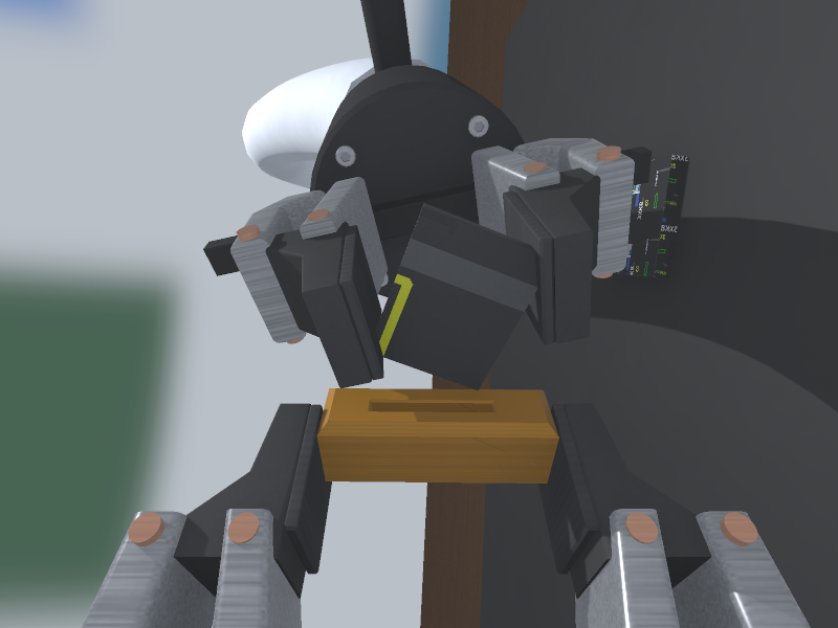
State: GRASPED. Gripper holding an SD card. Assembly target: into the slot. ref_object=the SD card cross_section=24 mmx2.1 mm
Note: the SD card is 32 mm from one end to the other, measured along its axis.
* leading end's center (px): (423, 368)
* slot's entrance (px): (432, 405)
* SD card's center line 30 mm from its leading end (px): (485, 240)
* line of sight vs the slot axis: 44°
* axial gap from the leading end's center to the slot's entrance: 4.3 mm
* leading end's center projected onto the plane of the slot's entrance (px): (423, 384)
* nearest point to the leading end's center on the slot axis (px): (432, 390)
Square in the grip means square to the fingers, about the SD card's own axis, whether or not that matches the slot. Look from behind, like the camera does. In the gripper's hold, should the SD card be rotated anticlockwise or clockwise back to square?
It should be rotated anticlockwise by 12 degrees.
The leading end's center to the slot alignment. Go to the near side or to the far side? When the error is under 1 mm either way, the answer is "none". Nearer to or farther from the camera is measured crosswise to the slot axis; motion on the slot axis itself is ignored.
near side
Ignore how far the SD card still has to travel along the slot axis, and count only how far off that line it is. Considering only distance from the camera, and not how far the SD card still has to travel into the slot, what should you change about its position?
Move it closer to the camera
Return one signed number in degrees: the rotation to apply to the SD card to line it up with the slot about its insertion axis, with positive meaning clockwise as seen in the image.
-6
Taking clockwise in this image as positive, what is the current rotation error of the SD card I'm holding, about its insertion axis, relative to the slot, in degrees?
+6°
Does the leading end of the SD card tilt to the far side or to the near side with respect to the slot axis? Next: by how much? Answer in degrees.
near side, 2°
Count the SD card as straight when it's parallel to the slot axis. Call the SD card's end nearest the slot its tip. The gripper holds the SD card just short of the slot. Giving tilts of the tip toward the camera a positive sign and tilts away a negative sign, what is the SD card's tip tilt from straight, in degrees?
+2°
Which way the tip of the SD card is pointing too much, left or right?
It points too much to the left.
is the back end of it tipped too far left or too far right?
right
